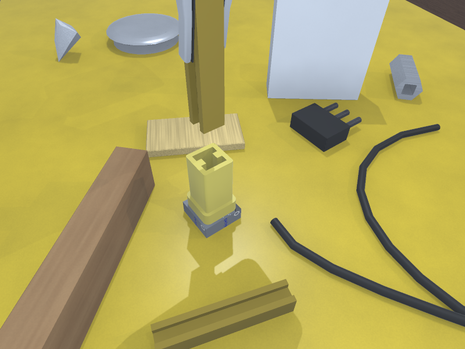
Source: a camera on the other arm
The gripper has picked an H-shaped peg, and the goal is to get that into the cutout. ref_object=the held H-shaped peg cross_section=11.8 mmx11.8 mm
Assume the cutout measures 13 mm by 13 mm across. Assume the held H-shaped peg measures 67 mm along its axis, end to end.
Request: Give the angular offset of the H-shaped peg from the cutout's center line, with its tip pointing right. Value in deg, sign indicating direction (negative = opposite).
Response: 0
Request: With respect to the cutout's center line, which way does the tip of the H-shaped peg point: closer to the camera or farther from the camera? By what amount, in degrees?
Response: 0 degrees
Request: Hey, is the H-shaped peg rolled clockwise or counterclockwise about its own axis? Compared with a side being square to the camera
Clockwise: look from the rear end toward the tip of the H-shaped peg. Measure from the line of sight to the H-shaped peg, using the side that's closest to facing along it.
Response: Counterclockwise
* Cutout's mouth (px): (209, 158)
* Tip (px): (207, 123)
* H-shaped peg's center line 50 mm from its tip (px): (201, 12)
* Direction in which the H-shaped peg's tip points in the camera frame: [-0.01, 0.70, 0.72]
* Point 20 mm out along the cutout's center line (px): (207, 127)
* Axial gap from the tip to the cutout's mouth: 23 mm
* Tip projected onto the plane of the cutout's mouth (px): (209, 158)
